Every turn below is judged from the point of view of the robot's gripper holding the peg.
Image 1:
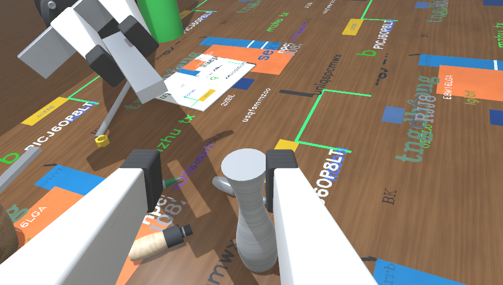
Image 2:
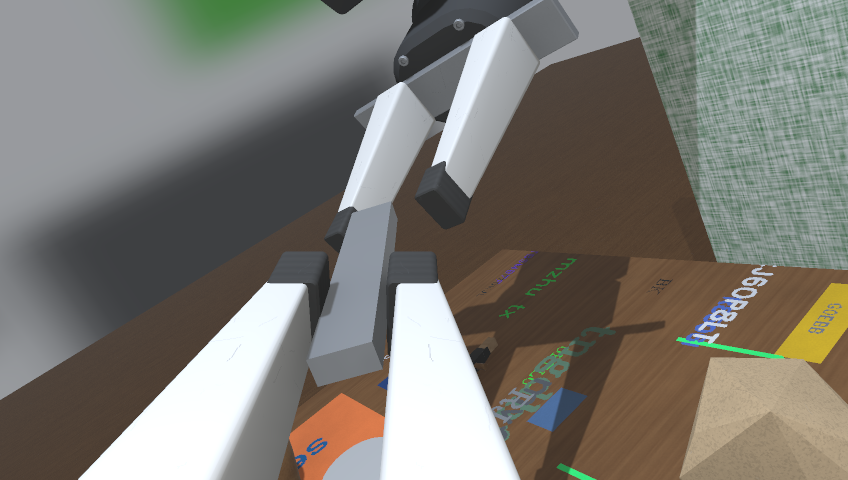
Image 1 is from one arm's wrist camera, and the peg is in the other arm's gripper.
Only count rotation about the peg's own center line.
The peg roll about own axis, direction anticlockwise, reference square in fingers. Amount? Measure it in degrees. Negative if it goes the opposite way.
18
